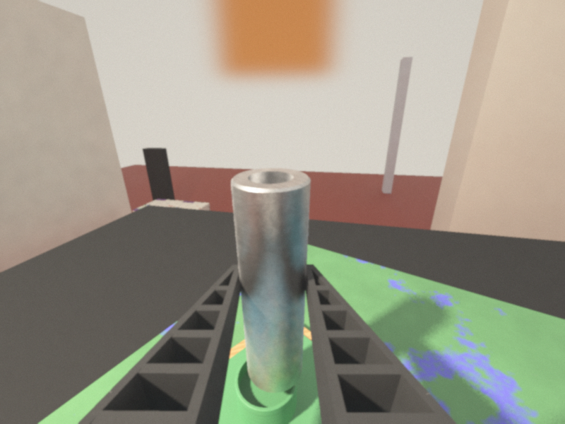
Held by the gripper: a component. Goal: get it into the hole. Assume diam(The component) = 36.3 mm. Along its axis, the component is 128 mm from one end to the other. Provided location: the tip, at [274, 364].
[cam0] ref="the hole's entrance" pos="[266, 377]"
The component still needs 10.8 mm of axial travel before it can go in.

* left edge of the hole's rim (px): [237, 378]
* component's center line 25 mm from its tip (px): [274, 337]
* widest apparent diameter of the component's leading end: 54 px
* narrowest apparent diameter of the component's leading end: 52 px
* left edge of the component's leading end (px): [247, 365]
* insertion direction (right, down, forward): [0.02, 0.93, 0.37]
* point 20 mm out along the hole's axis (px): [265, 355]
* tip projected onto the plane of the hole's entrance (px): [275, 375]
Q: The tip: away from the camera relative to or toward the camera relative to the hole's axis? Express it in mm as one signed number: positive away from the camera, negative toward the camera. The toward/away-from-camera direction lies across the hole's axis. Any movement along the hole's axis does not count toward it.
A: +0.8
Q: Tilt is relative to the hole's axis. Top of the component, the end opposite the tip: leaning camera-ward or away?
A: Camera-ward
